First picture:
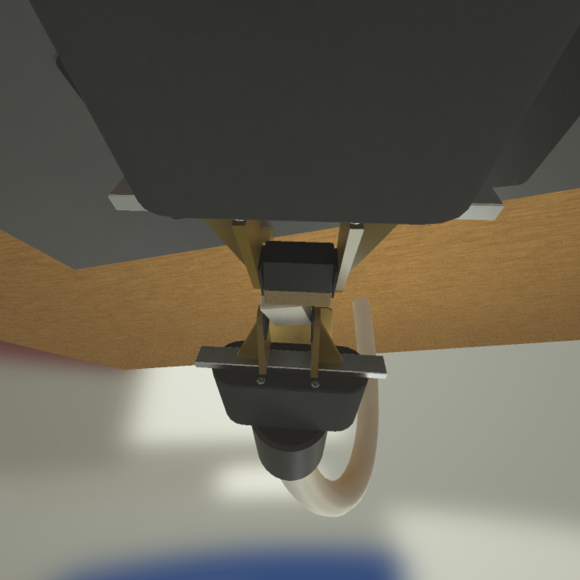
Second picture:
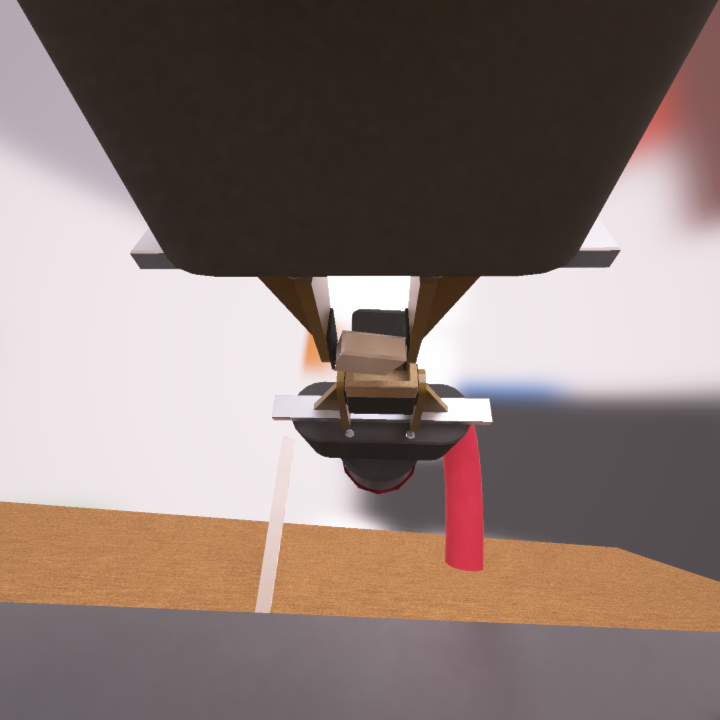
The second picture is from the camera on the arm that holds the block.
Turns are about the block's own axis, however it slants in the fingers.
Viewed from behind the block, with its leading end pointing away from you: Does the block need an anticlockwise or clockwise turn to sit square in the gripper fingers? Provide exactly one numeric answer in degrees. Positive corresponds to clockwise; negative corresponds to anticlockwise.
-3
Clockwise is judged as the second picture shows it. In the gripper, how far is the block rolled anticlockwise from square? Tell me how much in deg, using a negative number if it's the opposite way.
-3
